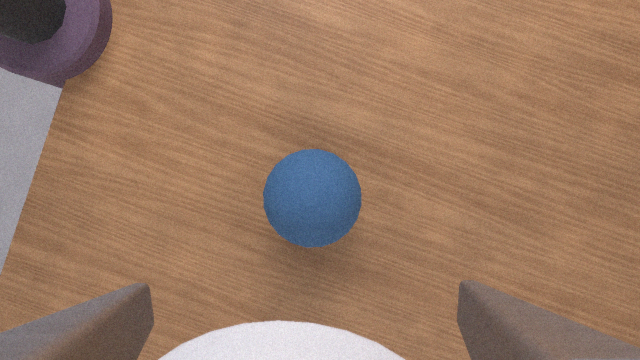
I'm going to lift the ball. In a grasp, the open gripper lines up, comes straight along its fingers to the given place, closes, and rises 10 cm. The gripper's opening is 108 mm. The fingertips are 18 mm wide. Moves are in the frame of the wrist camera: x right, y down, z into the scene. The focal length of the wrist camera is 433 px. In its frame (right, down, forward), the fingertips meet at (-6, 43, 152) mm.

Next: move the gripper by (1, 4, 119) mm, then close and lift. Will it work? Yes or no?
No
